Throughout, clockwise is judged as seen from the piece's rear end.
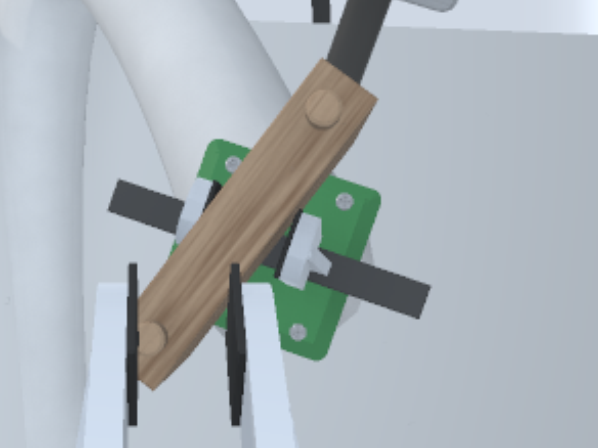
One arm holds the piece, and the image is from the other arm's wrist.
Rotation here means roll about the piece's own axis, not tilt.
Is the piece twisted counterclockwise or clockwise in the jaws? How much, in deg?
counterclockwise, 18 degrees
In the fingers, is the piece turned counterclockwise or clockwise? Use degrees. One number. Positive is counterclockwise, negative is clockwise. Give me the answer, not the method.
18
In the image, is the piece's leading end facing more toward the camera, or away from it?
toward
